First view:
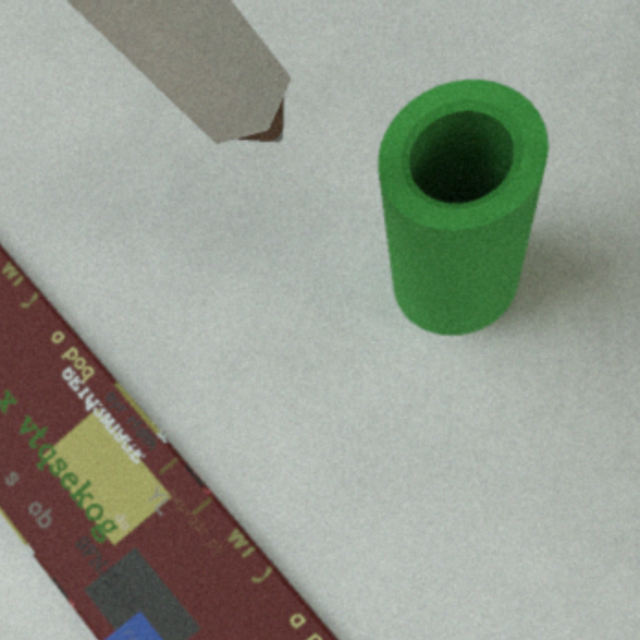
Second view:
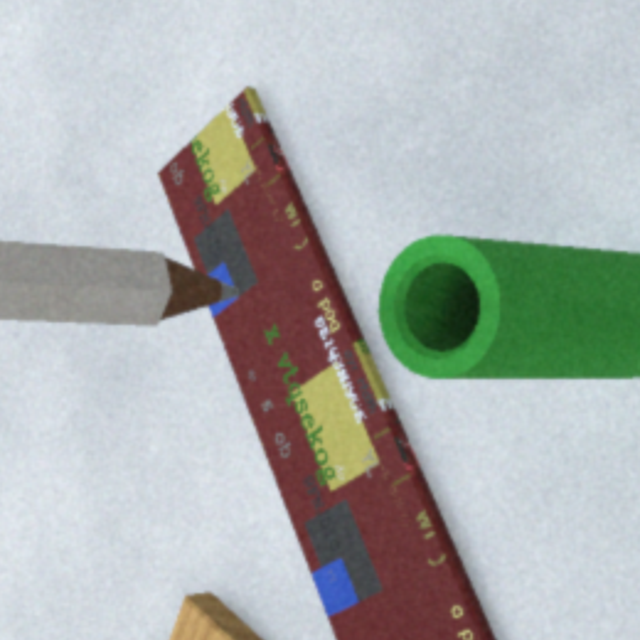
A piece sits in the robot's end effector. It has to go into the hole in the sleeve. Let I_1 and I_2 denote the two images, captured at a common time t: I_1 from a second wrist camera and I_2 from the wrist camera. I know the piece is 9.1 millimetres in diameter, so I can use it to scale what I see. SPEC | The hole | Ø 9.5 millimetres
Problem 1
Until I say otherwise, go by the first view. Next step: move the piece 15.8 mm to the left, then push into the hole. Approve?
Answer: No. That move goes the wrong way. Tilt the piece's tail end 10.2 degrees to the right, pivoting on its leading end. Move the piece 15.8 mm to the right. Then slide it straight in.
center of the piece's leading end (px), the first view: (278, 137)
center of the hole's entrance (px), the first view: (461, 154)
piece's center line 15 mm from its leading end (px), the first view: (223, 76)
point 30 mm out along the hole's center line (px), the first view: (468, 6)
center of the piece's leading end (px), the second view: (236, 292)
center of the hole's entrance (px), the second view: (436, 306)
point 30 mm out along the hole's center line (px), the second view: (232, 297)
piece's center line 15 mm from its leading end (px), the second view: (118, 286)
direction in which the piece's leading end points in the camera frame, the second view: [0.92, 0.05, 0.40]
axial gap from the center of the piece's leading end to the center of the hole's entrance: 13.7 mm
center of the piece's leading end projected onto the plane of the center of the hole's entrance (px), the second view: (322, 296)
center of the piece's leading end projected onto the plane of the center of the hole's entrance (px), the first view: (294, 188)
